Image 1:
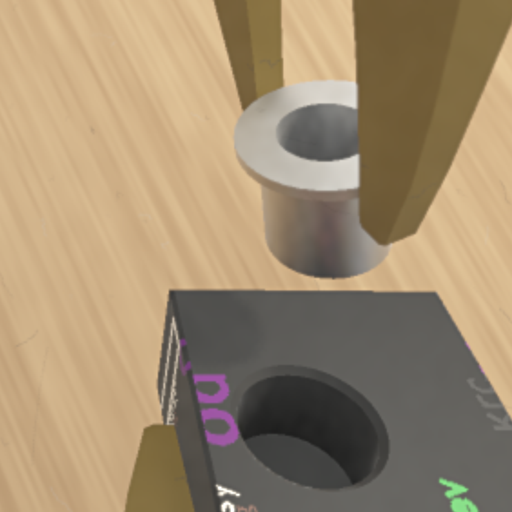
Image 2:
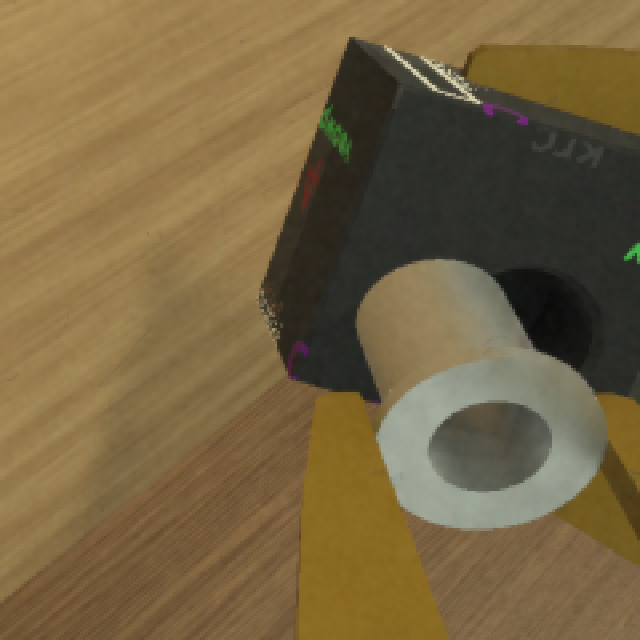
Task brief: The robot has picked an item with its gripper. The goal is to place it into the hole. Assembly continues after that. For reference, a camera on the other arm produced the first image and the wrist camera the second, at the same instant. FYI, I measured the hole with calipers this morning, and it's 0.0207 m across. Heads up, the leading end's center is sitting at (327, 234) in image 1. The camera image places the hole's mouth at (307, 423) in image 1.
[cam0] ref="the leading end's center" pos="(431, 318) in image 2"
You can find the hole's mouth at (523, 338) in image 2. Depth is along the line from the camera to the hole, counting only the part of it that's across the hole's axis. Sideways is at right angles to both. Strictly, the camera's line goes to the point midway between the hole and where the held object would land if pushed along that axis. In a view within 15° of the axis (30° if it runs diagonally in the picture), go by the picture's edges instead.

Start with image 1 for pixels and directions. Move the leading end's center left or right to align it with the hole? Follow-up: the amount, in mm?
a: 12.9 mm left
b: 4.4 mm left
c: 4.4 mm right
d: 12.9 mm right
c

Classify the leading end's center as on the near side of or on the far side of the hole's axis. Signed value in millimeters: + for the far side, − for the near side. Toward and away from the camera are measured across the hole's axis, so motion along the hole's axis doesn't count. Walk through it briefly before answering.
Image 1: leading end at (327, 234), hole at (307, 423)
Image 2: leading end at (431, 318), hole at (523, 338)
Let g be the gap along the axis, d the offset away from image 1's camera, and s the offset to the right in image 1
s ≈ -4.4 mm
In image 1 it looks 29.4 mm out along the axis: 0.66 g + 0.75 d + 0.02 s = 29.4
In image 2 it looks -7.9 mm out along the axis: 0.56 g - 0.82 d - 0.11 s = -7.9
Solving: g = 18.6 mm, d = 22.9 mm
Final answer: 22.9

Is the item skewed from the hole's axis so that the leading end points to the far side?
Yes

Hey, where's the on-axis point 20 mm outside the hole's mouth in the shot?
(334, 331)

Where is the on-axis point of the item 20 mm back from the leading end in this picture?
(324, 140)

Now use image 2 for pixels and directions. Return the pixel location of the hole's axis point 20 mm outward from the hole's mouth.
(585, 413)

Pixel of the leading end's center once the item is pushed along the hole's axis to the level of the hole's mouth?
(389, 258)

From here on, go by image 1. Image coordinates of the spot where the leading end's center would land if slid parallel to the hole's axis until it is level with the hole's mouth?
(306, 316)

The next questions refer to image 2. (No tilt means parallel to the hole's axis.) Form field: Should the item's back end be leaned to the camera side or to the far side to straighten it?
The back end should be leaned 11° to the camera side.

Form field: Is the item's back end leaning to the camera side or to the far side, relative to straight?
The back end leans 11° to the far side.

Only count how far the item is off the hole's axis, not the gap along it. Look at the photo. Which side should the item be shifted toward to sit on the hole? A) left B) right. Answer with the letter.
B
